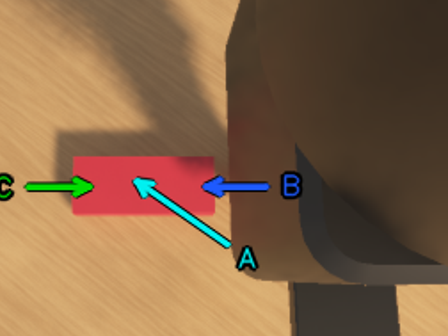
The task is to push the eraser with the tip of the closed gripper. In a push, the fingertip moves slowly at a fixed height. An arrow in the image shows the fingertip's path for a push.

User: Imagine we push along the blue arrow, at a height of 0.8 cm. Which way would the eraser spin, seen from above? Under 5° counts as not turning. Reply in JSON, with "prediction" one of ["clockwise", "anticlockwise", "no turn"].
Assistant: {"prediction": "no turn"}
